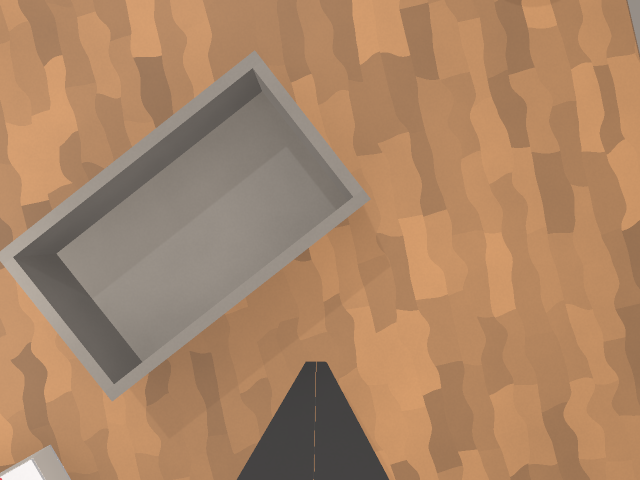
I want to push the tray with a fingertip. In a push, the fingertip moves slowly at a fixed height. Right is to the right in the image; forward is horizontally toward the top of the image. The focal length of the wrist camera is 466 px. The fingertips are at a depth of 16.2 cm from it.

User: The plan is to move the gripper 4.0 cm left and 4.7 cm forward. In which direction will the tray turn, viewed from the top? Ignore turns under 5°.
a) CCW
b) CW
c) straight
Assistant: c

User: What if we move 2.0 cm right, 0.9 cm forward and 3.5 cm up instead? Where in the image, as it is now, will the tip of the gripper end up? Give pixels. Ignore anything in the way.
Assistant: (387, 388)

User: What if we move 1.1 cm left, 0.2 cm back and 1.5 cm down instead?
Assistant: (286, 373)
